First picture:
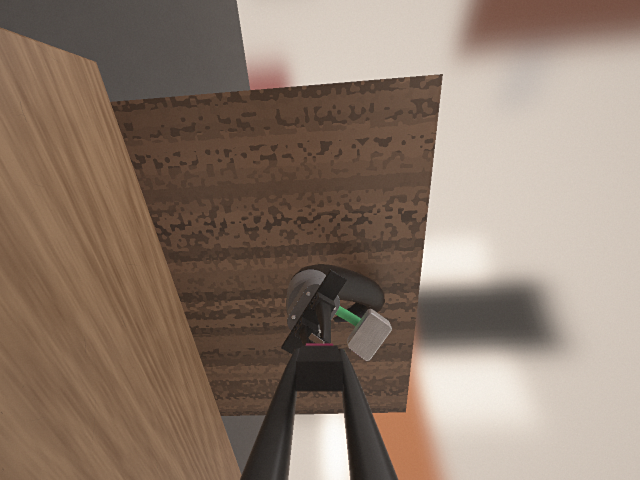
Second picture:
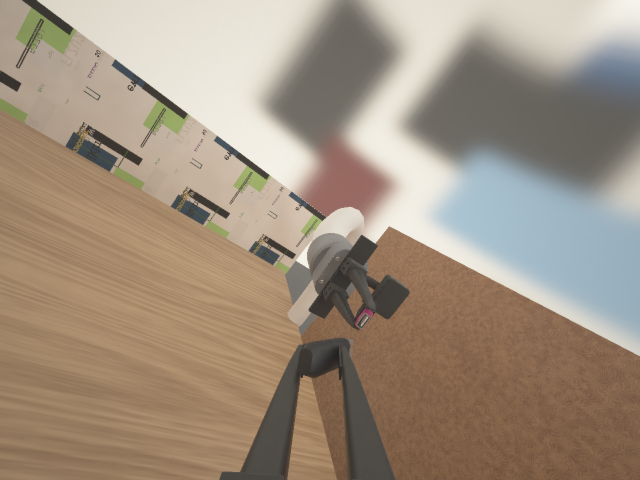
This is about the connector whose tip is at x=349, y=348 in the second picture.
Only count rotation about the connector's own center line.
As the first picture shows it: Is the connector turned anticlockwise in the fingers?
yes
